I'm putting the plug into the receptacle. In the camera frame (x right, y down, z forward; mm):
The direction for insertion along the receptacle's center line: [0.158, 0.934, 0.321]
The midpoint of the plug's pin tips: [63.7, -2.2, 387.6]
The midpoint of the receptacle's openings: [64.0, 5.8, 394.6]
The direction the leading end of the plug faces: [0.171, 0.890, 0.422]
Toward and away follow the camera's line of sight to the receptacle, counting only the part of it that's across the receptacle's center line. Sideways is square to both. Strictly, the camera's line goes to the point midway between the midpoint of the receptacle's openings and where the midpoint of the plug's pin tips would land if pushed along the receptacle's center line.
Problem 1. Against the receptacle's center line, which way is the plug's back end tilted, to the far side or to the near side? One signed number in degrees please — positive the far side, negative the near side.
-6

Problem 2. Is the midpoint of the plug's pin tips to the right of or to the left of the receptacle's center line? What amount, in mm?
right, 1.7 mm

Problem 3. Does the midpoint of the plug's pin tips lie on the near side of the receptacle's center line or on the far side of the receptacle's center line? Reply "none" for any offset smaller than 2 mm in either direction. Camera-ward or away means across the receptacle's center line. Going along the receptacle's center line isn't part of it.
near side
